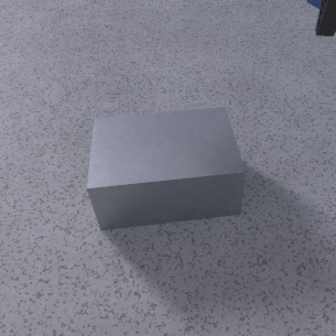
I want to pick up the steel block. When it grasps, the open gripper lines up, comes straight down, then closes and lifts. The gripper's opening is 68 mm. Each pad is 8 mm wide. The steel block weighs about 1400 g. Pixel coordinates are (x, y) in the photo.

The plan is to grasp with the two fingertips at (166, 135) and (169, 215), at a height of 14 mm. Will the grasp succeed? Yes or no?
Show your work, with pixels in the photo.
Way in: clear.
The fingers overlap it by 24 mm from their tips.
Width at the pads: 58 mm
Once gripped, the pads press on it head-on.
Weight: about 1400 g
Center of mass: (166, 165), 2 mm horizontally from the middle of where it's gripped
The pads can hold that.
Answer: Yes
